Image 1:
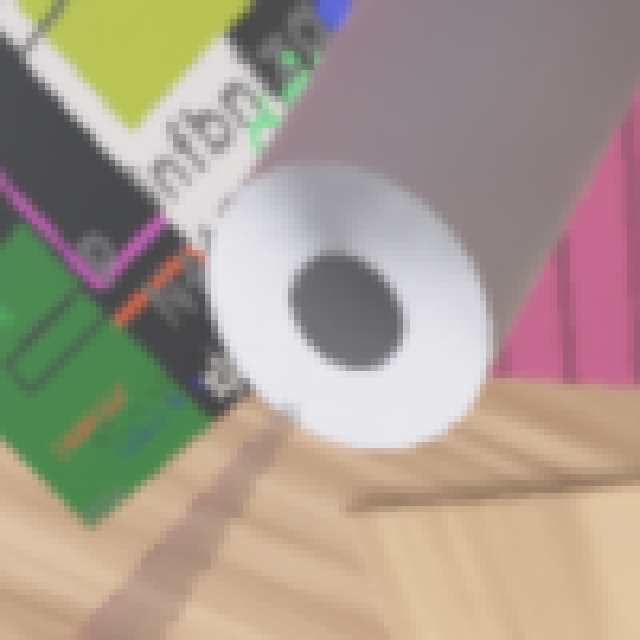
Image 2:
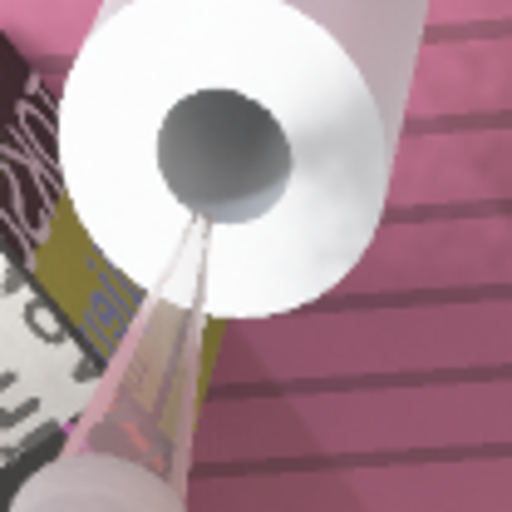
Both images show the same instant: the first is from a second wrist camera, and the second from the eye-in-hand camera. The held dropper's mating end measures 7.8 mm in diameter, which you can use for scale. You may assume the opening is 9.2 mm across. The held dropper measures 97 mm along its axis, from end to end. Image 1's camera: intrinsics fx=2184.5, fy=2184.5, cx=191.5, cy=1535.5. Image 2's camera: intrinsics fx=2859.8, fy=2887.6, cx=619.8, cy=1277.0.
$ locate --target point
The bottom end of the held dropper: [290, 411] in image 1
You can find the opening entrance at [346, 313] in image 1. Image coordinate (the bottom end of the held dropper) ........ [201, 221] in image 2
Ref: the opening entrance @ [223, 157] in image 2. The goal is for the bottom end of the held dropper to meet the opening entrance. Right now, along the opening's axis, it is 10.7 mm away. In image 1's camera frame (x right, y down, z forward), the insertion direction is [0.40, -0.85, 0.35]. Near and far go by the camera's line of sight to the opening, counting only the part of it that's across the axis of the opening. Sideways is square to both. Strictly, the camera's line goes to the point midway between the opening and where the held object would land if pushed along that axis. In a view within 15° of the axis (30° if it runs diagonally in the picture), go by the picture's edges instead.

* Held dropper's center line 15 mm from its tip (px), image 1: [191, 545]
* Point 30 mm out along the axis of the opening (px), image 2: [157, 353]
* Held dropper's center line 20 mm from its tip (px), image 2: [166, 335]
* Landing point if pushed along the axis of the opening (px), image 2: [223, 157]
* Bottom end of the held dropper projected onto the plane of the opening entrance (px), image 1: [346, 313]

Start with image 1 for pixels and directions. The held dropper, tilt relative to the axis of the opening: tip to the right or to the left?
Right

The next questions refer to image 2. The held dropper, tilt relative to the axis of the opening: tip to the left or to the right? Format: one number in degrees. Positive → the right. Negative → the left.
-1
